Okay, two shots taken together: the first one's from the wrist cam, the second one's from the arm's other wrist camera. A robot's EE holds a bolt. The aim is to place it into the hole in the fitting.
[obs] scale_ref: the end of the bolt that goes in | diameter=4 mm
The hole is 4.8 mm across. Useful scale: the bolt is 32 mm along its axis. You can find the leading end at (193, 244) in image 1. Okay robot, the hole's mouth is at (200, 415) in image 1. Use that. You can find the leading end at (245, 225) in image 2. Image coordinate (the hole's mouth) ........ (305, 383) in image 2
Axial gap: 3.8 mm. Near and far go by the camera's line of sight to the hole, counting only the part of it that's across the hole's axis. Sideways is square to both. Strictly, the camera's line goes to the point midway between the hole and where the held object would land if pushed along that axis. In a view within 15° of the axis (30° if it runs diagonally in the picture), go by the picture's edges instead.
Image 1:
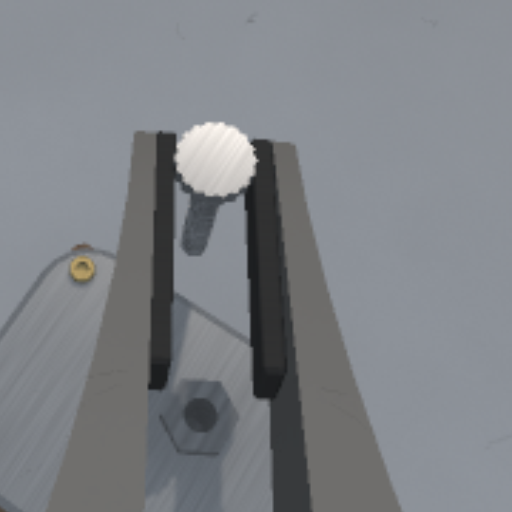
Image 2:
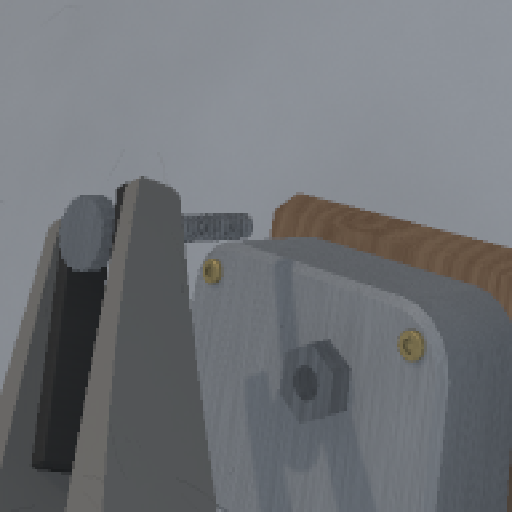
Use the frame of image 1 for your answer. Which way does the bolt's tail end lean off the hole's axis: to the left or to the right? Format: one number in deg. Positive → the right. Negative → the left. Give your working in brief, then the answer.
Leading end at (193, 244)
30 mm back along its center line: (213, 165)
If it were straight, that would be at (213, 165)
The difference has a component of 0.0 px to the right
At about 8.42 px/mm, that's 0.0 / 8.42 = 0.0 mm
Its tail end leans asin(0.0 / 30) = 0° that way
=> 0

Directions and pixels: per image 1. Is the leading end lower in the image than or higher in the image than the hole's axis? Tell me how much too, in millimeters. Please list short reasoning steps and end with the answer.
Leading end at (193, 244), hole at (200, 415)
Gap along the axis ≈ 3.8 mm
Pushed straight in, it lands at (191, 252)
Its miss has a component of 162.9 px toward the top of the picture
Scale that way ≈ 6.84 px/mm
Offset = 162.9 / 6.84 = 23.8 mm
=> 23.8 mm higher
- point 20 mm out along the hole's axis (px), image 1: (214, 391)
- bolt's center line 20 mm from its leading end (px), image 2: (150, 229)
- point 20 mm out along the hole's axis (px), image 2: (209, 408)
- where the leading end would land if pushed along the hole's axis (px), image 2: (261, 225)
